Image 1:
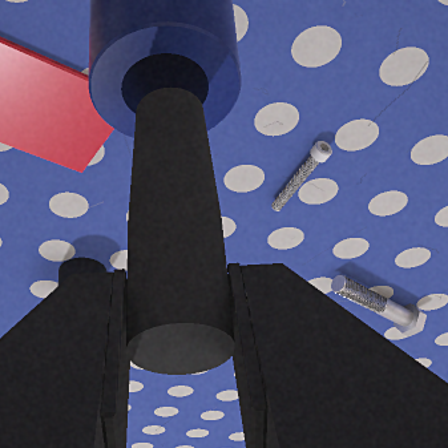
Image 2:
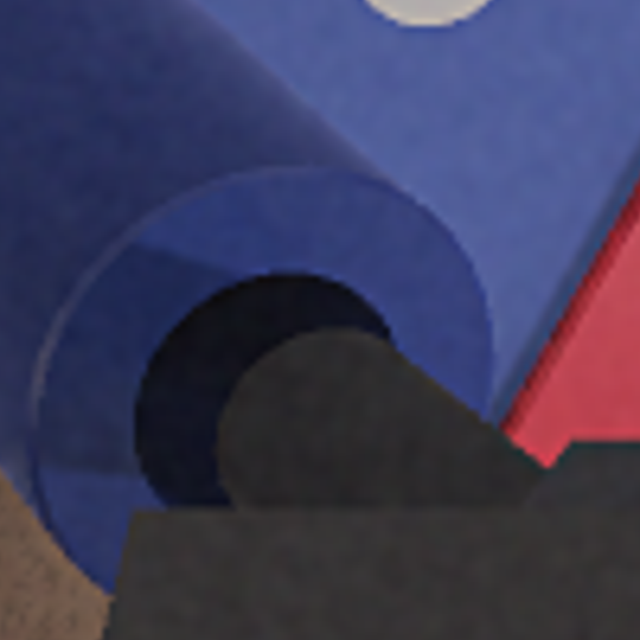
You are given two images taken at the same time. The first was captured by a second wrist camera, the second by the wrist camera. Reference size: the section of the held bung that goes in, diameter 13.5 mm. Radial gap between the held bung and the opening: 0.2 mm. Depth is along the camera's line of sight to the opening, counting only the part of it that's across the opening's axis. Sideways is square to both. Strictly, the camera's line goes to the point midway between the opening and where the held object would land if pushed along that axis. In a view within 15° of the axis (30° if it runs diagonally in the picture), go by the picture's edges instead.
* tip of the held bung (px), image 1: (169, 113)
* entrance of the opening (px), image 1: (165, 89)
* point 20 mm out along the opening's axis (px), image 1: (169, 187)
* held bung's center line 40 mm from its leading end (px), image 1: (180, 335)
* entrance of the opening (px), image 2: (269, 407)
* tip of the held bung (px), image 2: (320, 433)
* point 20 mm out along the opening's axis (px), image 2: (440, 592)
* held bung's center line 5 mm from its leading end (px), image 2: (362, 478)
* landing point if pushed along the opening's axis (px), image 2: (284, 393)
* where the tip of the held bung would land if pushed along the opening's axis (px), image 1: (168, 92)
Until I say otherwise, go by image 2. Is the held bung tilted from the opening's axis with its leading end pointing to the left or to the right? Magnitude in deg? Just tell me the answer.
0 degrees
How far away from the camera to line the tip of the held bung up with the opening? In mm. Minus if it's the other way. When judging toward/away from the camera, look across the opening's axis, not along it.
0.0
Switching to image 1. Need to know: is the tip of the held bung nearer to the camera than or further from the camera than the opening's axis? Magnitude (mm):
further, 0.8 mm
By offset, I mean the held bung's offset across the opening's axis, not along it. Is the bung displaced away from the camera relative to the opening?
Yes
